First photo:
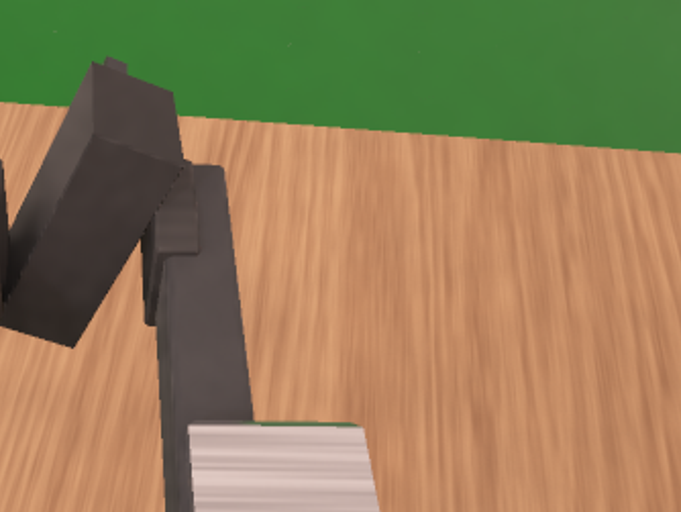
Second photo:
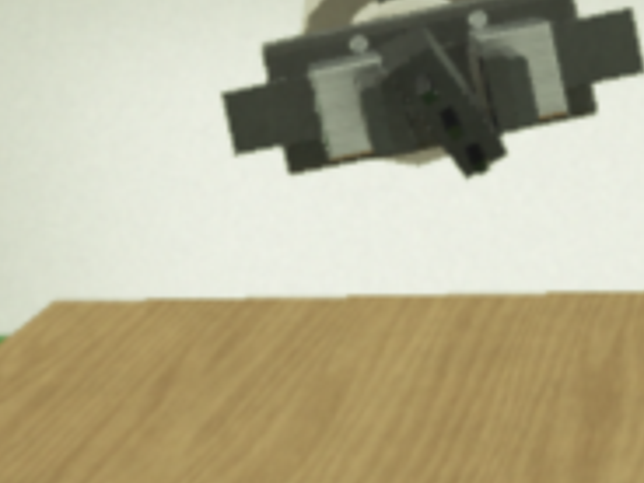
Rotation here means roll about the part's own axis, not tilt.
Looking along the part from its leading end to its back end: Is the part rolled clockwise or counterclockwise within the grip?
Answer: counterclockwise
